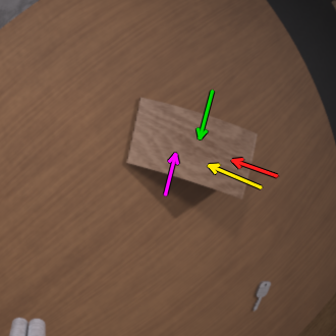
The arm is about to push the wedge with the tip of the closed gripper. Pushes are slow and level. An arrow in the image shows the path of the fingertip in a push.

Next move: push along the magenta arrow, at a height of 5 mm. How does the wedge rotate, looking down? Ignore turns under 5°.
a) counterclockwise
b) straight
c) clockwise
c

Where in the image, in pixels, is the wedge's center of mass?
(203, 151)

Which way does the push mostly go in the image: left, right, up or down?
up
